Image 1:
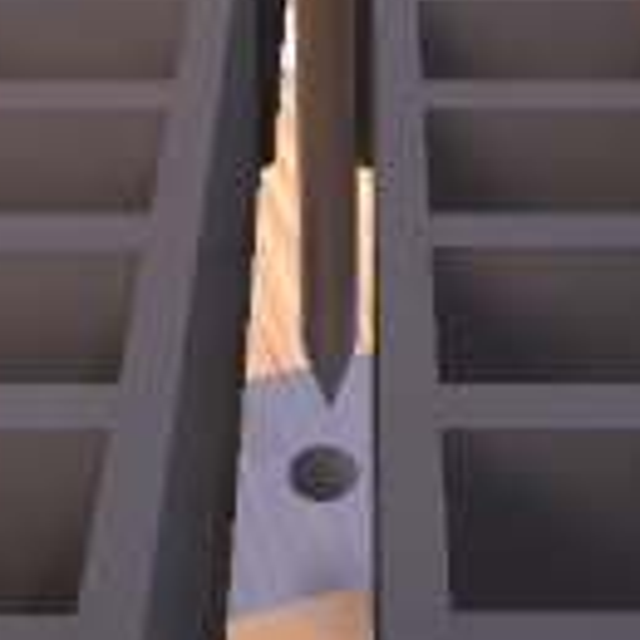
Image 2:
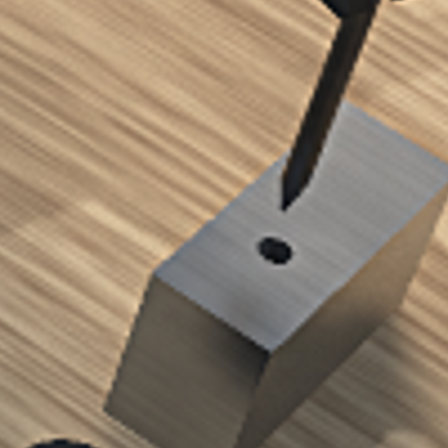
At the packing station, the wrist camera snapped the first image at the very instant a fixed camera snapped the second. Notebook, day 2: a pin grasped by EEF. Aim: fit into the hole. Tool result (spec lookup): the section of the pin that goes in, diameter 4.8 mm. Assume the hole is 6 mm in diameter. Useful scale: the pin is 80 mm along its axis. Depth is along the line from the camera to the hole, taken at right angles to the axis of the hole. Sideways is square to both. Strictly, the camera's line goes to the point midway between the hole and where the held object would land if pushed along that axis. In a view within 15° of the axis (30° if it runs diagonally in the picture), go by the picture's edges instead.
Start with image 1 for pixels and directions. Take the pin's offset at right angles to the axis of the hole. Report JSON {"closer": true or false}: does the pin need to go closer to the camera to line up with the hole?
{"closer": false}

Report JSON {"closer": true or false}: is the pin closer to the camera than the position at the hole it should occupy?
{"closer": true}
